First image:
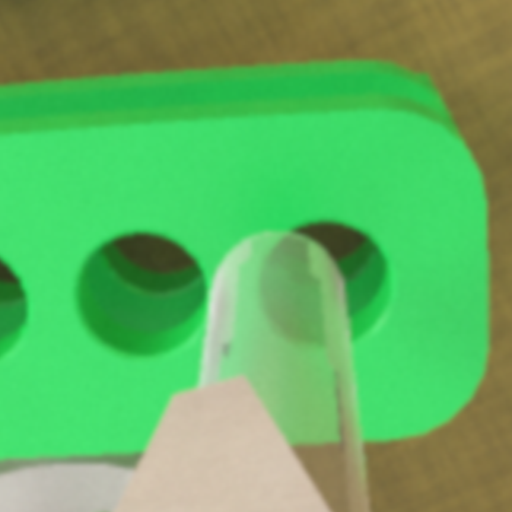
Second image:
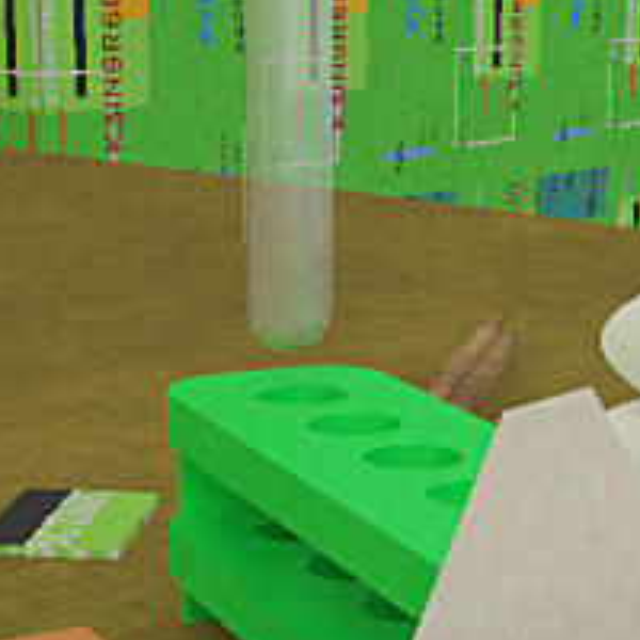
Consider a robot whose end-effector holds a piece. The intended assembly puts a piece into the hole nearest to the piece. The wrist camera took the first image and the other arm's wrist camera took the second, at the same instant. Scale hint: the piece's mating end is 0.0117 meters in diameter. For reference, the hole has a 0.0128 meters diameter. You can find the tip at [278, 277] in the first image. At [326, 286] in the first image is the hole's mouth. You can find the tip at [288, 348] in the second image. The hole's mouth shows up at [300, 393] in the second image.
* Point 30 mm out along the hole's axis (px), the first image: [336, 405]
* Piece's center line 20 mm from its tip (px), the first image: [277, 355]
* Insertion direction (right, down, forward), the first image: [0.08, -0.41, 0.91]
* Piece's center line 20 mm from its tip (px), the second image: [288, 204]
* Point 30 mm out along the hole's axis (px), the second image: [300, 182]
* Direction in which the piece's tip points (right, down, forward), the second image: [-0.02, 0.97, 0.25]
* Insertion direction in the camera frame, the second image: [-0.02, 0.97, 0.25]
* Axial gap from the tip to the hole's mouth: 7.7 mm
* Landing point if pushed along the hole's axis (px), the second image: [288, 402]
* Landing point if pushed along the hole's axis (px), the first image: [278, 253]

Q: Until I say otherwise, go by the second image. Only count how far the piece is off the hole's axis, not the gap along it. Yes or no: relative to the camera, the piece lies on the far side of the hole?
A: No

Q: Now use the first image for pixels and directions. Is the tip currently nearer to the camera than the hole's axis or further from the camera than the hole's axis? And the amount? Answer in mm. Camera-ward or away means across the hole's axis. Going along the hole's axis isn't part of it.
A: 3.5 mm nearer

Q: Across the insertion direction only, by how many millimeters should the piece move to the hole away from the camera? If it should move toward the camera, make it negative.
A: +3.5 mm
